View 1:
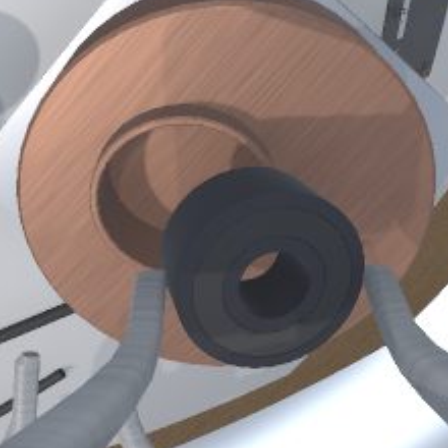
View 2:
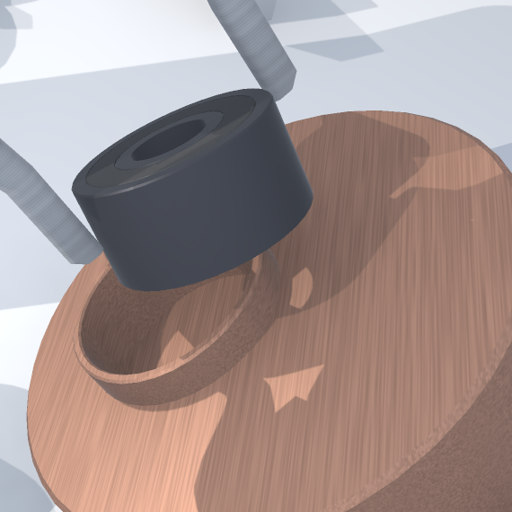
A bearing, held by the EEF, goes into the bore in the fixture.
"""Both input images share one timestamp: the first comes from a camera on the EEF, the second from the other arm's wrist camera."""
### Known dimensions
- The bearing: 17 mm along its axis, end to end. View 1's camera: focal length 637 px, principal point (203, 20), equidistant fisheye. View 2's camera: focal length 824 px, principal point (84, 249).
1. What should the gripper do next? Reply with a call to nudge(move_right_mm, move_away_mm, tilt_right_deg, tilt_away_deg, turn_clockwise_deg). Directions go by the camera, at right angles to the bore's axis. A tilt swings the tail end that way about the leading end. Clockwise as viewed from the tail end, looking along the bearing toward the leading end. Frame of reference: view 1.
nudge(-12.2, -6.8, -13, 11, 0)

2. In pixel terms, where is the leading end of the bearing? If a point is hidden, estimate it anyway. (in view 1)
(247, 250)

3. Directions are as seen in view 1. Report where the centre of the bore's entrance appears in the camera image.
(184, 205)

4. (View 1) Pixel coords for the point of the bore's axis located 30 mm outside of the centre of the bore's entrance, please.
(179, 296)

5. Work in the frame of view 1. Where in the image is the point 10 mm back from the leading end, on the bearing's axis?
(262, 270)

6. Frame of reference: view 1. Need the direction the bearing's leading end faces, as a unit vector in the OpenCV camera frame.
[-0.22, -0.04, 0.98]

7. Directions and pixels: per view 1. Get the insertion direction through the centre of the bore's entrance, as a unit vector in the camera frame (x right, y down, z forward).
[0.00, -0.23, 0.97]

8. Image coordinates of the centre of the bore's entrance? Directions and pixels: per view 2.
(161, 290)

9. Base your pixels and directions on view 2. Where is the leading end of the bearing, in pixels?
(211, 231)

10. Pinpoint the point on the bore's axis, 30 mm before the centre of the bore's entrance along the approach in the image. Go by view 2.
(59, 170)

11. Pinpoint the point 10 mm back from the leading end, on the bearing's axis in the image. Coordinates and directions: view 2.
(186, 178)

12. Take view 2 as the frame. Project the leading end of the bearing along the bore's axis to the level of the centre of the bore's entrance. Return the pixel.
(231, 258)

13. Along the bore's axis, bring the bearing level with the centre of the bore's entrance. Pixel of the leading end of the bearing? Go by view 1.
(245, 231)
